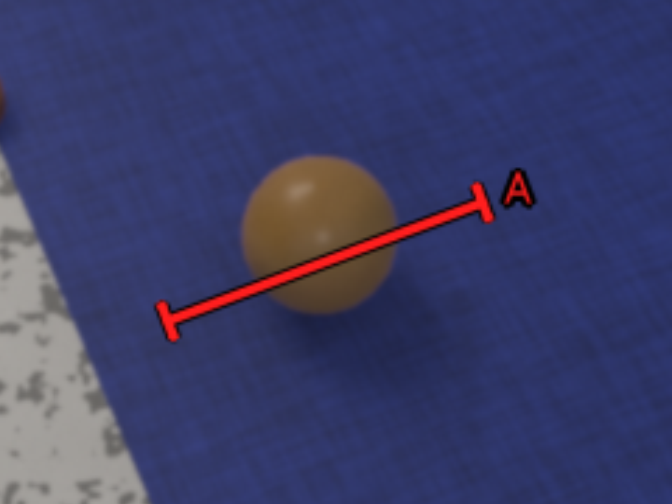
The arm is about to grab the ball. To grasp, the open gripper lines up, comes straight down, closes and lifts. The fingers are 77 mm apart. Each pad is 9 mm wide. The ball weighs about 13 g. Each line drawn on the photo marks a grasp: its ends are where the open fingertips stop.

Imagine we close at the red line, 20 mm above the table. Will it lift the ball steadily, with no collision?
Yes
